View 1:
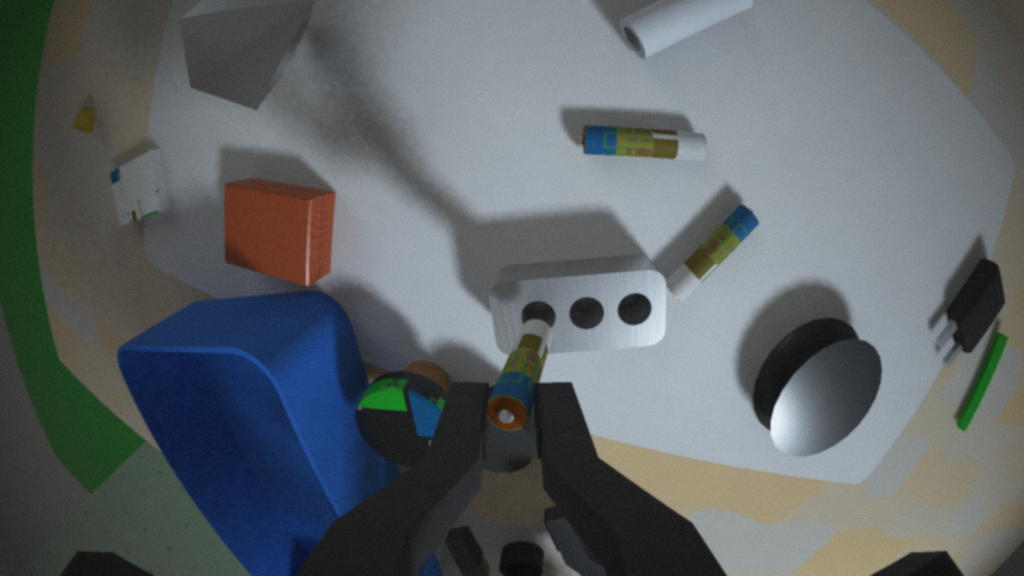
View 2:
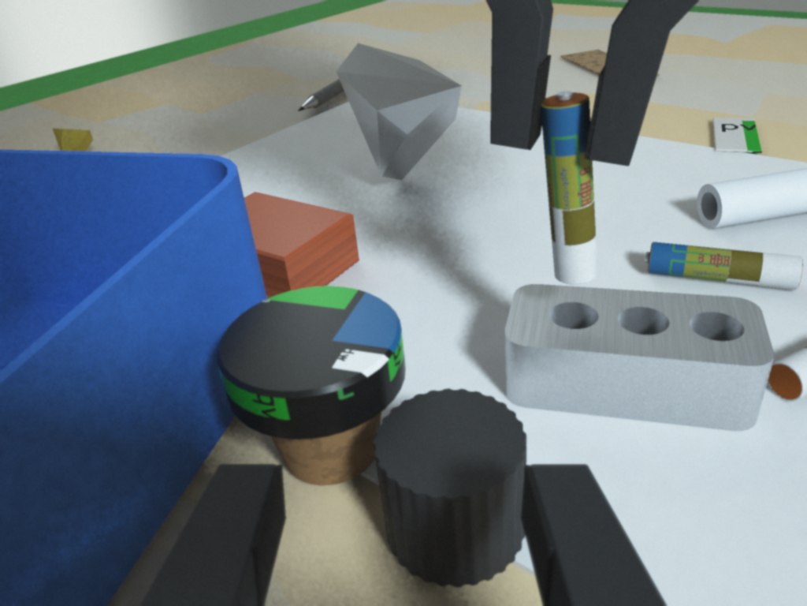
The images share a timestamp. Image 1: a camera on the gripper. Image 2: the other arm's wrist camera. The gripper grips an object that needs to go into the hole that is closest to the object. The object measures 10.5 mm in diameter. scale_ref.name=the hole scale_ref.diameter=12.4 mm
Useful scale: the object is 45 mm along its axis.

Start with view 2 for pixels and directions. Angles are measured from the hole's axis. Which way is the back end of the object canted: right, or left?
It's canted left.
